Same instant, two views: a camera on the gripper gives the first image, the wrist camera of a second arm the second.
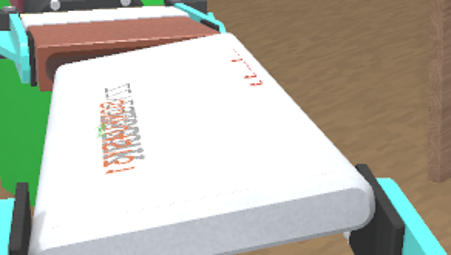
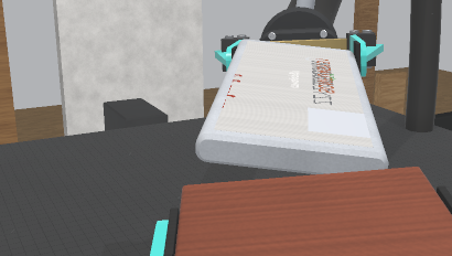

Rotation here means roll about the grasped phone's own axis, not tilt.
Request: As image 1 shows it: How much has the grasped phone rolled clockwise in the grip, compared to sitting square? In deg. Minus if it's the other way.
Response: -9
